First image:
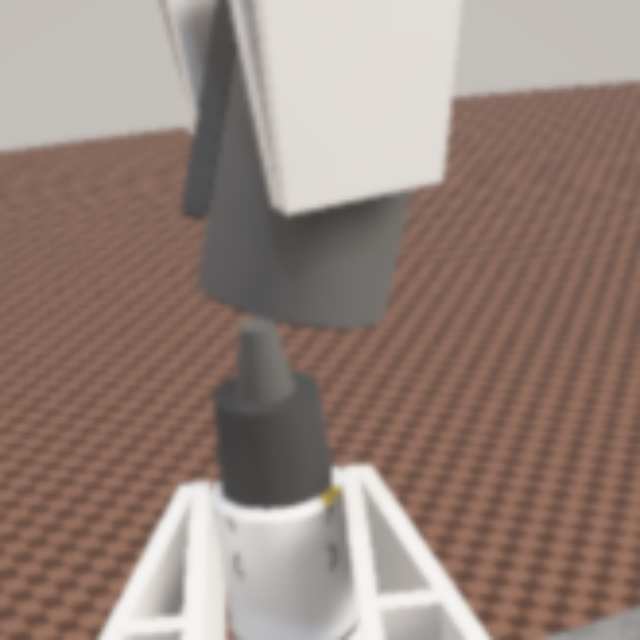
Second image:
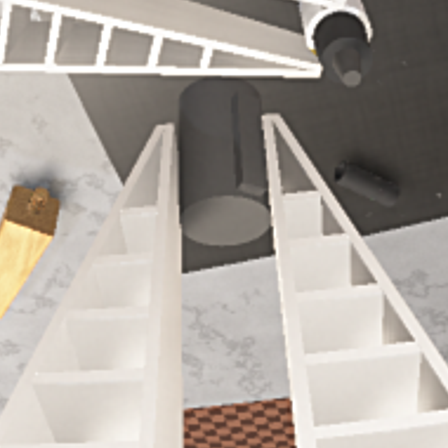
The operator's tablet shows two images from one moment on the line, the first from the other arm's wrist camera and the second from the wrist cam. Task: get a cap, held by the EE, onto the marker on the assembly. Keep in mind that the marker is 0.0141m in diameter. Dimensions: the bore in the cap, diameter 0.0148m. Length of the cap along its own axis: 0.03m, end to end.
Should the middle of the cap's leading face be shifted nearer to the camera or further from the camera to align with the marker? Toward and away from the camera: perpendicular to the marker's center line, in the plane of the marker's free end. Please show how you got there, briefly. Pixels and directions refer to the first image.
The first image: leading end at [291, 299], marker at [256, 325]
The second image: leading end at [219, 102], marker at [352, 78]
Let g be the gap along the axis, d the offset away from the first image's camera, and s the offset to the right in the first image
s ≈ 3.8 mm
In the first image it looks 2.0 mm out along the axis: 0.93 g + 0.36 d = 2.0
In the second image it looks -28.2 mm across the axis (right is positive): 0.85 d - 0.52 s = -28.2
Solving: g = 14.1 mm, d = -30.9 mm
Answer: further
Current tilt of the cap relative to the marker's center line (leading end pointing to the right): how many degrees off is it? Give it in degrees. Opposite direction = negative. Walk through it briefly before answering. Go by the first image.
Leading end at [291, 299]
10 mm back along its center line: [310, 194]
If it were straight, that would be at [278, 196]
The difference has a component of 31.9 px to the right
At about 11.13 px/mm, that's 31.9 / 11.13 = 2.9 mm
Its rear end leans asin(2.9 / 10) = 17° that way, so its leading end points to the left
Answer: -17
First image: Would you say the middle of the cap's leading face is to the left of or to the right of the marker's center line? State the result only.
right
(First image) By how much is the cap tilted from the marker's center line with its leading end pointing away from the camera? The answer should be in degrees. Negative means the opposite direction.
-5
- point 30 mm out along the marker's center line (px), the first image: [224, 72]
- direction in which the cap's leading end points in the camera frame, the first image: [-0.18, 0.93, 0.32]
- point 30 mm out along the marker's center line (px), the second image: [374, 154]
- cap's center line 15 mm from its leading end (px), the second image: [222, 159]
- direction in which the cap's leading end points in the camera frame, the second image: [-0.05, -0.73, 0.68]
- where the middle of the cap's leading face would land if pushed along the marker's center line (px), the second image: [218, 69]
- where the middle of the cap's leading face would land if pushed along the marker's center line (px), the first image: [307, 434]
